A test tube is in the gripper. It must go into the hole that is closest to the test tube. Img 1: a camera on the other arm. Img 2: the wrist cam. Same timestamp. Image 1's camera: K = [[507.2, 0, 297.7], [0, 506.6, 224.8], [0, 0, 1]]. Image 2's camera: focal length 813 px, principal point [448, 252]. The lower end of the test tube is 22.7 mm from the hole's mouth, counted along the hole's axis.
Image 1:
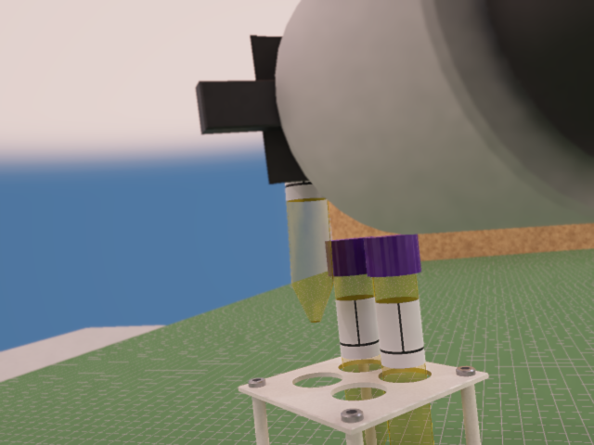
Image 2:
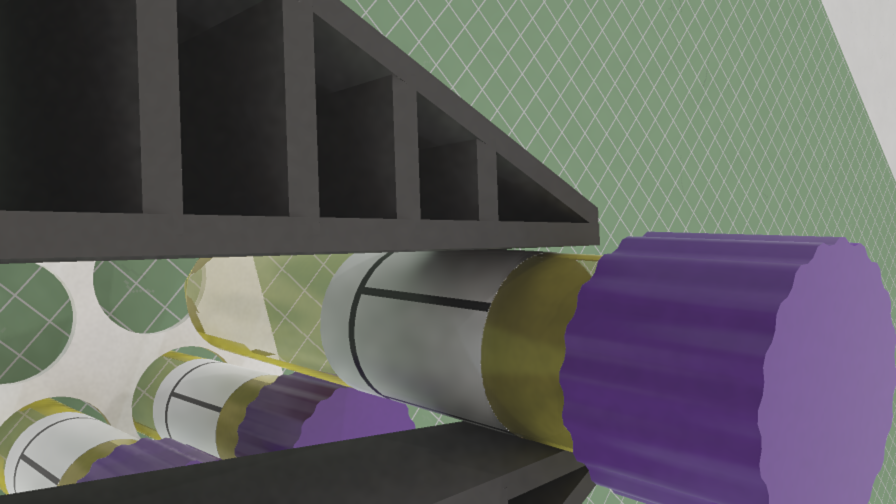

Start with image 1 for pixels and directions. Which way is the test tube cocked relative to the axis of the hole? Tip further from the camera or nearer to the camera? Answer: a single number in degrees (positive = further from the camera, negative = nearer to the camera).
-0.8
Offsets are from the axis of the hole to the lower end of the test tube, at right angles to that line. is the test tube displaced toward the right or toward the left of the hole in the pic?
toward the right
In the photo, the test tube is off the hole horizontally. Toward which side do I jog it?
The left side
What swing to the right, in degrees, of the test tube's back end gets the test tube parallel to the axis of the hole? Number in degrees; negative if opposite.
-1.9
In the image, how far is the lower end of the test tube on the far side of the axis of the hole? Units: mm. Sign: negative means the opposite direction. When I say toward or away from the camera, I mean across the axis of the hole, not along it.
-1.7
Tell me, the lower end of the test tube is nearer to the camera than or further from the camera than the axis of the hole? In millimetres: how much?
Nearer, 1.7 mm
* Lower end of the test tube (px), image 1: [315, 321]
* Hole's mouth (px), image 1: [317, 379]
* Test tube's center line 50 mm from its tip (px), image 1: [306, 192]
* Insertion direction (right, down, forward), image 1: [0.10, 0.99, -0.02]
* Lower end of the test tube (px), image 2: [196, 286]
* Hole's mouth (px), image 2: [152, 277]
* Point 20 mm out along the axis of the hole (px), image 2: [202, 280]
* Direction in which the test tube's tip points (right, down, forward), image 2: [-0.66, -0.04, 0.75]
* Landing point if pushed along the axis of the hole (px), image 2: [140, 281]
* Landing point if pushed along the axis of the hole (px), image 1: [321, 380]
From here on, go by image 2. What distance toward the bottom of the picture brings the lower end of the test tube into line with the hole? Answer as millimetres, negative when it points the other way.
-0.8
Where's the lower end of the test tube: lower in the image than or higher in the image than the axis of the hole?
Lower
